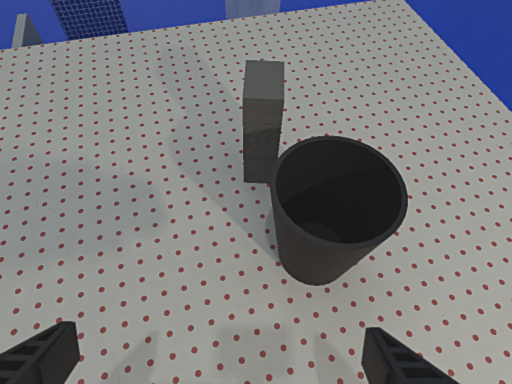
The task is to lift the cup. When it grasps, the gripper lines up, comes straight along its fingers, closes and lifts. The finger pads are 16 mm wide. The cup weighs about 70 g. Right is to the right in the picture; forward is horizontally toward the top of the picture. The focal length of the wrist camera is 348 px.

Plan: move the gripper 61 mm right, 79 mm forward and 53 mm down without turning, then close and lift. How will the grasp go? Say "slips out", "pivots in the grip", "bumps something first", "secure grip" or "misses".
secure grip

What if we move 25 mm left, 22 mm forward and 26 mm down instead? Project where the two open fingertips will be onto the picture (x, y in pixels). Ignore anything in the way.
[59, 299] and [284, 304]

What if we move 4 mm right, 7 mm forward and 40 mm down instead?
[126, 341] and [344, 345]
